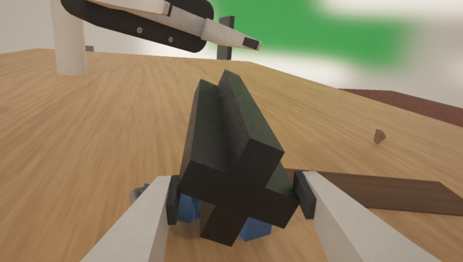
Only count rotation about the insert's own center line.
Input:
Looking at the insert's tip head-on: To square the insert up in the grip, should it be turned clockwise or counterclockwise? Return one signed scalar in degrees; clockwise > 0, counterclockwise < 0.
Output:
25
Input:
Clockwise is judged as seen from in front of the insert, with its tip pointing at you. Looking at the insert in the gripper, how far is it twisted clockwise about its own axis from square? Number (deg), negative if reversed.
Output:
-25
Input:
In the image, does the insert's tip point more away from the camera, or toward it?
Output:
away
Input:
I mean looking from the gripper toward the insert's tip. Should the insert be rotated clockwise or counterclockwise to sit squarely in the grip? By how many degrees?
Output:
counterclockwise, 25°
